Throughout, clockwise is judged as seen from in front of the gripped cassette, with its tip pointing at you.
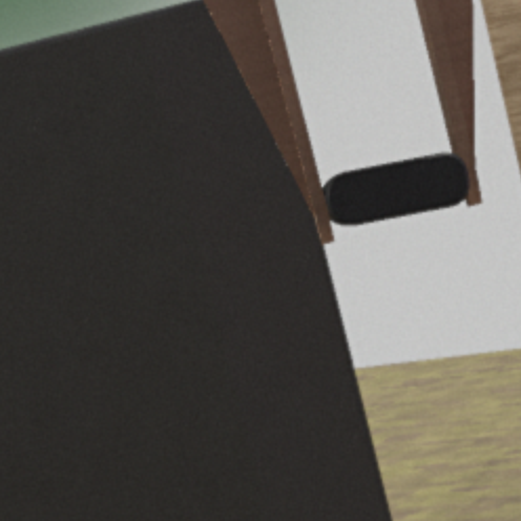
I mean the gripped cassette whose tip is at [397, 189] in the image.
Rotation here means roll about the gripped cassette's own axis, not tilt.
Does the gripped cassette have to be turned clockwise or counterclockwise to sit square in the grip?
Counterclockwise
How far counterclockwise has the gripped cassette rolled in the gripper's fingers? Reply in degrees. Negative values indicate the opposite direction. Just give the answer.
-4
